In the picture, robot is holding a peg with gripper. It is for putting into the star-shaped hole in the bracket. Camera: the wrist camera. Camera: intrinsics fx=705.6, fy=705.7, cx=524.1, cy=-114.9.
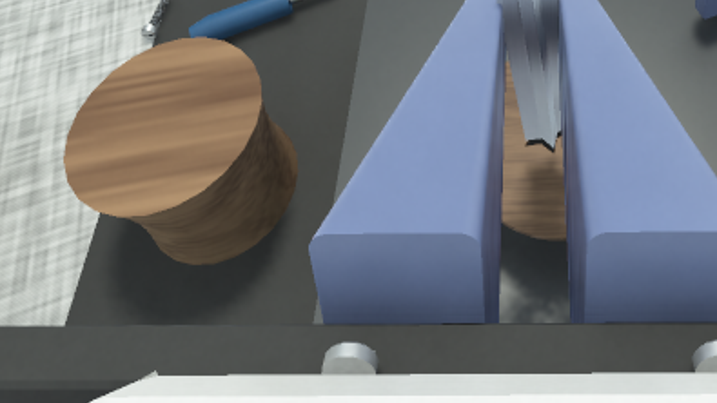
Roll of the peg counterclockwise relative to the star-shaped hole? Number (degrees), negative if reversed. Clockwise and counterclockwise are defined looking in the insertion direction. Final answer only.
-1

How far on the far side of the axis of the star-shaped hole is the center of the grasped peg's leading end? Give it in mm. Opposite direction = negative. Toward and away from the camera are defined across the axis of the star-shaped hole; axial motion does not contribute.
-6.6

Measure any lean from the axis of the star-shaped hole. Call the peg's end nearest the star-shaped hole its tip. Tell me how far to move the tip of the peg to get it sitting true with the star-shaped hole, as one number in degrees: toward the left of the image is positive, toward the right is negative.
3°

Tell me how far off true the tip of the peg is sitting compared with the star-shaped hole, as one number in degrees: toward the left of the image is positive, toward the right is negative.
-3°

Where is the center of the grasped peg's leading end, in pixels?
[545, 125]

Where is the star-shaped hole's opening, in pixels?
[545, 130]

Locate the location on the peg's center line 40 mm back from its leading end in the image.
[531, 30]

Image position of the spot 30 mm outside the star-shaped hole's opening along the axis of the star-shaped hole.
[542, 70]

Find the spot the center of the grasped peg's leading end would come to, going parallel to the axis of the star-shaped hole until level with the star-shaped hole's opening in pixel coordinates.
[547, 156]

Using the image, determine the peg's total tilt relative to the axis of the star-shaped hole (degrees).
3°
